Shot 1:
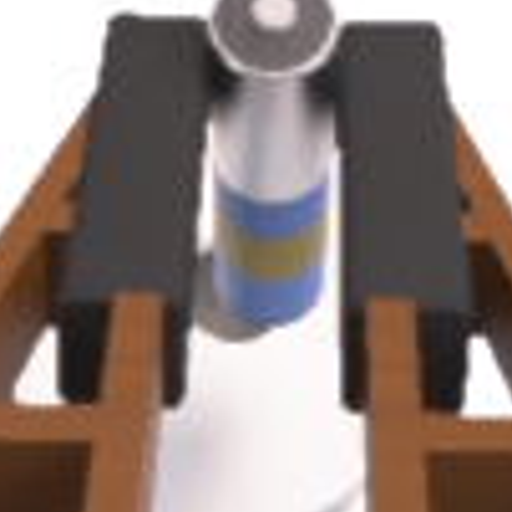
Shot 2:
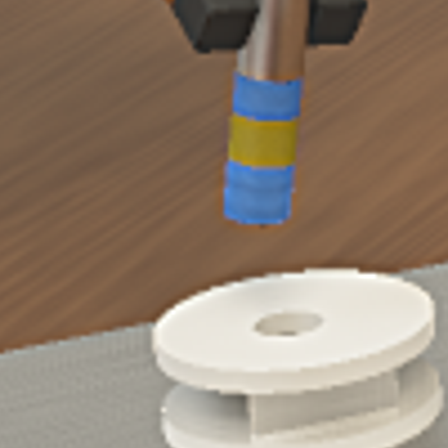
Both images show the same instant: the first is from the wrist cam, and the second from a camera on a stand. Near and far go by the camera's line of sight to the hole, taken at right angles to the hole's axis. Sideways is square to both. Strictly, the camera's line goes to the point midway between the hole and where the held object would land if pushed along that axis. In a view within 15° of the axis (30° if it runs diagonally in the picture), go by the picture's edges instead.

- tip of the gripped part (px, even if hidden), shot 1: (270, 275)
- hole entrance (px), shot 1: (234, 286)
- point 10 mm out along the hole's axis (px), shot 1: (249, 248)
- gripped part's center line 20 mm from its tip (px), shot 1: (272, 168)
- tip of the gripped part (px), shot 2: (256, 215)
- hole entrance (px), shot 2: (288, 323)
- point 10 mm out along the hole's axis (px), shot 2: (282, 265)
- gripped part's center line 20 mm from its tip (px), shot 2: (267, 96)
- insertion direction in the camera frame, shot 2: [0.02, 0.95, 0.30]
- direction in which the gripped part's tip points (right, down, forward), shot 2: [-0.15, 0.96, 0.25]
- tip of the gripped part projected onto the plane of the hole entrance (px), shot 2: (266, 316)
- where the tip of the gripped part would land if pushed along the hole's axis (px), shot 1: (242, 341)
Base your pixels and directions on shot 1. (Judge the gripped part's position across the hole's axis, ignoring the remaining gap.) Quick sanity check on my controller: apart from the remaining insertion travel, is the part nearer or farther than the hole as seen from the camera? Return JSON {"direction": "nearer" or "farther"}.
{"direction": "nearer"}
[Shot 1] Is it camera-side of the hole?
Yes.
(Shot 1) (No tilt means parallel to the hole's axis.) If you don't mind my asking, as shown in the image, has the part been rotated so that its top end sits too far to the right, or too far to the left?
Its top end sits 10° too far to the left.
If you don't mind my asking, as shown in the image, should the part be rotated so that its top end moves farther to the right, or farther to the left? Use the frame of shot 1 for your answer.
Its top end should move 10° farther to the right.
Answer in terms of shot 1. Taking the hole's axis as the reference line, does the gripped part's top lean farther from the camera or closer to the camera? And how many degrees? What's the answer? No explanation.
1° farther
